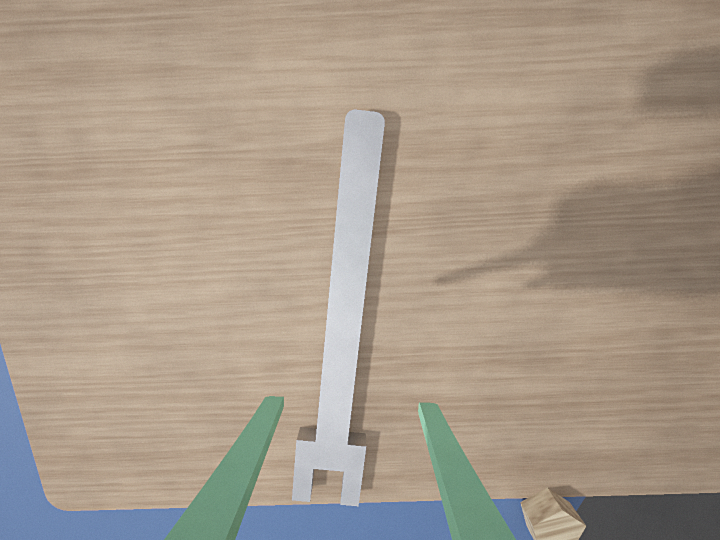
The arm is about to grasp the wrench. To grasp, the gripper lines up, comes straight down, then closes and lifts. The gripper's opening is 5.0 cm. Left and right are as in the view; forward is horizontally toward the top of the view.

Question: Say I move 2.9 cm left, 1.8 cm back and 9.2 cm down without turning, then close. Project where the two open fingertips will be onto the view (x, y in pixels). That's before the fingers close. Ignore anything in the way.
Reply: [274, 340] and [349, 343]

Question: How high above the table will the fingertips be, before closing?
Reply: 0.5 cm

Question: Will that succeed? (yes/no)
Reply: no

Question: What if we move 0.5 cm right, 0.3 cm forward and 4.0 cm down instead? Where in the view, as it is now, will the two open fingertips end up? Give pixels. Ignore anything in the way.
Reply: [312, 346] and [414, 351]

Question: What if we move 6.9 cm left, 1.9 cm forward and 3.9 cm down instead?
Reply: [157, 316] and [262, 321]
